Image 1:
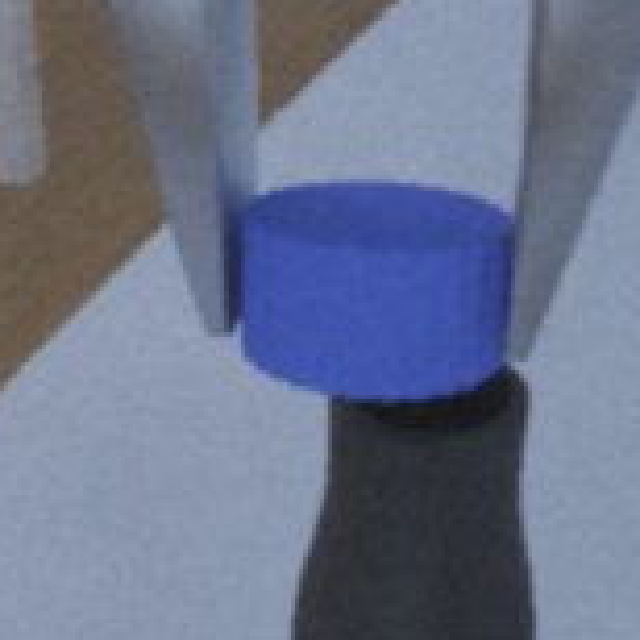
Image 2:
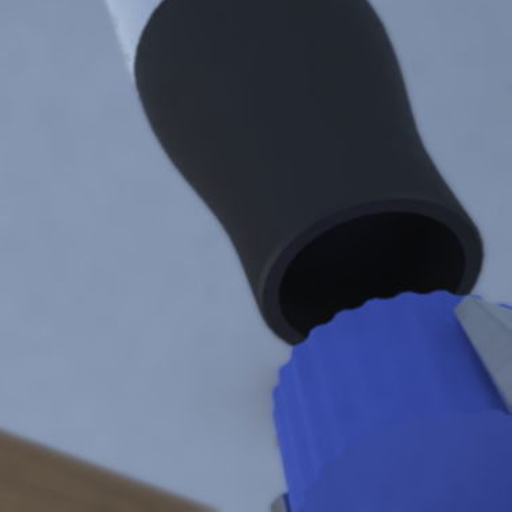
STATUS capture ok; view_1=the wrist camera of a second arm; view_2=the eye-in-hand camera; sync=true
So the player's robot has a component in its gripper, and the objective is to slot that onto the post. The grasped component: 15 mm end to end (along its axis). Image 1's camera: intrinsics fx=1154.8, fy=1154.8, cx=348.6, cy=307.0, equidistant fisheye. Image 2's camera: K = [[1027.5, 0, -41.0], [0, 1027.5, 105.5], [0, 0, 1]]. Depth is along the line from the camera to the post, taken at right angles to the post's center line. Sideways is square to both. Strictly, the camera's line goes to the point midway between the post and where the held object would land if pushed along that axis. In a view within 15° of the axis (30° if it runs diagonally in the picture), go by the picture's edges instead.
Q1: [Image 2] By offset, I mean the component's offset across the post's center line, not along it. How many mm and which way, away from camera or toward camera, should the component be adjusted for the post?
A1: 9 mm toward the camera.

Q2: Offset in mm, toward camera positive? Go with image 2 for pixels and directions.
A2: -9 mm

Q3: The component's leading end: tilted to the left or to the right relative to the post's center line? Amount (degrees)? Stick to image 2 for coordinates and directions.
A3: right, 5.5°

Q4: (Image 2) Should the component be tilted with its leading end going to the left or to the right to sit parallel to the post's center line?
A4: left

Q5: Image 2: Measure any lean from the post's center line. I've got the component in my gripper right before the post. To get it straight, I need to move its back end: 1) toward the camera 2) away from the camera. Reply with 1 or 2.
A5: 2

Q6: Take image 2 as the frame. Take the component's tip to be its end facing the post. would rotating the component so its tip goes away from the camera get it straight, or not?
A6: no
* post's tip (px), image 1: (429, 386)
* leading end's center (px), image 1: (372, 346)
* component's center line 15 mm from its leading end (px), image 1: (378, 214)
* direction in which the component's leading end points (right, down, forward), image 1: [-0.04, 0.94, 0.33]
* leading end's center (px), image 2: (415, 398)
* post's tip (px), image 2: (371, 282)
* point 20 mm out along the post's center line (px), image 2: (452, 437)
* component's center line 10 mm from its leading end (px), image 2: (443, 476)
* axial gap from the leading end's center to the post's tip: 9 mm
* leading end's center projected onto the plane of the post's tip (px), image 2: (384, 336)
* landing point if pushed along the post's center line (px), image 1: (370, 411)
